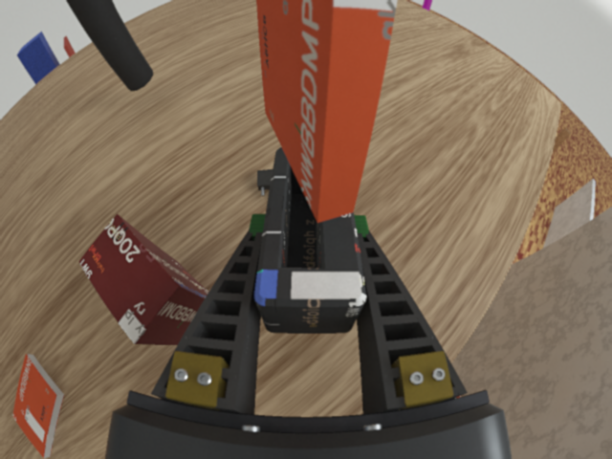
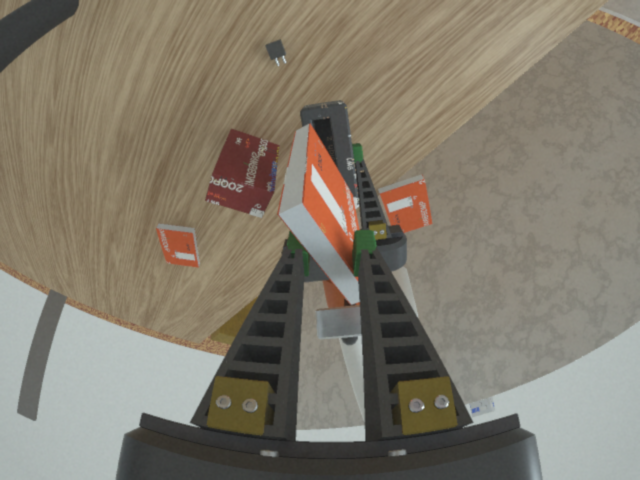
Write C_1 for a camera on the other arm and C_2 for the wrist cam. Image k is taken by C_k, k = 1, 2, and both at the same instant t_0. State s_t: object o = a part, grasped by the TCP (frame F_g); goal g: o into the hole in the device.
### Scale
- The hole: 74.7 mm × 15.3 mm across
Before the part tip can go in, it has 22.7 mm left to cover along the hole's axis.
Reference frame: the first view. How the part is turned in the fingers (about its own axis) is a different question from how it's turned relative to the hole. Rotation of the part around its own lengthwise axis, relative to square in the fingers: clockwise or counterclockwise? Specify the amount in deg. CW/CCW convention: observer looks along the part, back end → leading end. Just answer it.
counterclockwise, 29 deg
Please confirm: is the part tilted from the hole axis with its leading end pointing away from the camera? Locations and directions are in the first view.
yes
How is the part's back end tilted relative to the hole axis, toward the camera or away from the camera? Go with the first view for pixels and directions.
toward
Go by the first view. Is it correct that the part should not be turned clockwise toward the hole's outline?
No
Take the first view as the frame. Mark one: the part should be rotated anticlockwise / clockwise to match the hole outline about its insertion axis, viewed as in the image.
clockwise
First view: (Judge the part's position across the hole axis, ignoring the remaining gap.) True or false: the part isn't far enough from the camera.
False
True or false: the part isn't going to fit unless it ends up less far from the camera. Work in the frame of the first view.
True
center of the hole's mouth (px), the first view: (302, 198)
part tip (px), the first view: (300, 153)
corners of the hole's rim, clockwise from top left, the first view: (290, 155), (316, 155), (321, 266), (280, 266)
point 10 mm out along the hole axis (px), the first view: (302, 181)
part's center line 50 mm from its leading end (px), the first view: (300, 35)
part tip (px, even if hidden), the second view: (325, 164)
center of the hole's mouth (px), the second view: (327, 160)
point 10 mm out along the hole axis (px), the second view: (327, 163)
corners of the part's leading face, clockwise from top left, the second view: (296, 131), (309, 124), (351, 194), (339, 199)
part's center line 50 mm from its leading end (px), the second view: (327, 196)
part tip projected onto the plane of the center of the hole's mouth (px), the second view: (325, 156)
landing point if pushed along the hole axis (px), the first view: (300, 193)
